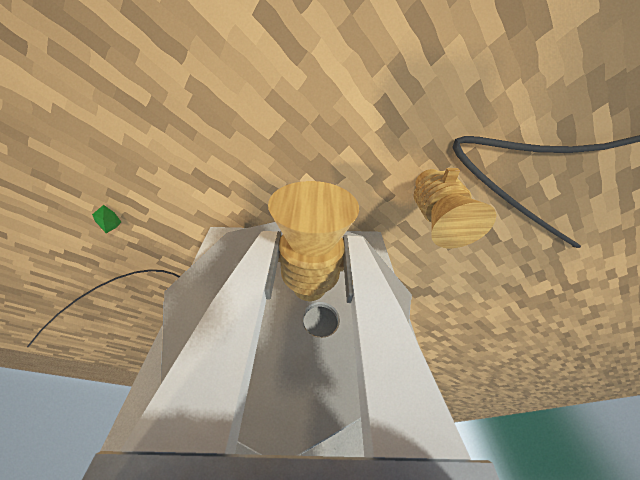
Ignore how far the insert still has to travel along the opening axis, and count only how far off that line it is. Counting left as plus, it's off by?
8.3 mm

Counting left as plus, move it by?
-8.3 mm

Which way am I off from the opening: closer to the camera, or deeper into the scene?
Deeper into the scene.

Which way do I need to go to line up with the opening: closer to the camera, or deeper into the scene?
Closer to the camera.

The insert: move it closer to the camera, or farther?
Closer
